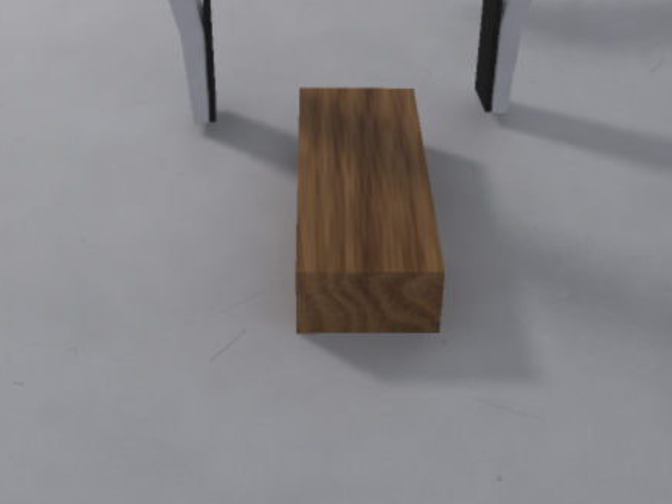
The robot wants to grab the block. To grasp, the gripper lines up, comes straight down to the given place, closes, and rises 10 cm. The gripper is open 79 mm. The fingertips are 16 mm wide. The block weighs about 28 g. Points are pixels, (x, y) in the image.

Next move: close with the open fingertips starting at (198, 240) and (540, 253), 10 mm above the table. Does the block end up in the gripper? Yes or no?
Yes
